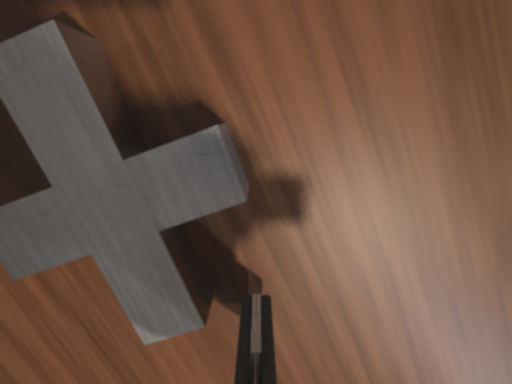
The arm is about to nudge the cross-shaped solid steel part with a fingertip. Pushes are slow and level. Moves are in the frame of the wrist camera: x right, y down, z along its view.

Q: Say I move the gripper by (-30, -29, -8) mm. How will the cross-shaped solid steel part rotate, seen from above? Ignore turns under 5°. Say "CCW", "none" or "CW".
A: CW

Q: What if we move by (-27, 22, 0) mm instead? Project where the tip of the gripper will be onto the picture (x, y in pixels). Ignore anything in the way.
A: (184, 371)
